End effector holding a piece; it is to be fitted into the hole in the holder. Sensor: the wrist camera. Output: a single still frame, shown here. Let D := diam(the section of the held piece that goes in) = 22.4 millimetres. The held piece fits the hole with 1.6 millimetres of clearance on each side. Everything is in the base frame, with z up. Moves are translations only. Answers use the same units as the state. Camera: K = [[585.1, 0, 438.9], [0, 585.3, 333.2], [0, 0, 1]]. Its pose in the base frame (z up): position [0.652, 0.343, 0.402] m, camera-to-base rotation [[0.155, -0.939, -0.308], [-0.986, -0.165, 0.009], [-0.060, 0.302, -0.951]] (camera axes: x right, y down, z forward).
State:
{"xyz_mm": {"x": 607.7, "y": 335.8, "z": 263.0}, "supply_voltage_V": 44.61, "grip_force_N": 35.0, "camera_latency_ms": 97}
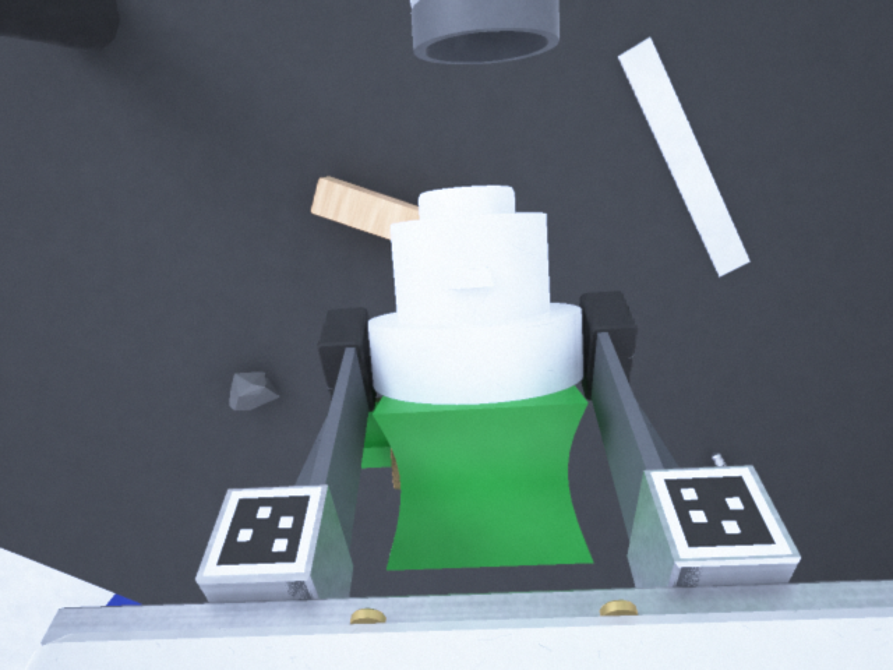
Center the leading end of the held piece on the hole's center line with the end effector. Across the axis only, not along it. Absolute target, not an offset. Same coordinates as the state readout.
{"x": 609.6, "y": 330.5, "z": 272.3}

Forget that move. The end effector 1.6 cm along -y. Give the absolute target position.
{"x": 607.7, "y": 319.8, "z": 263.0}
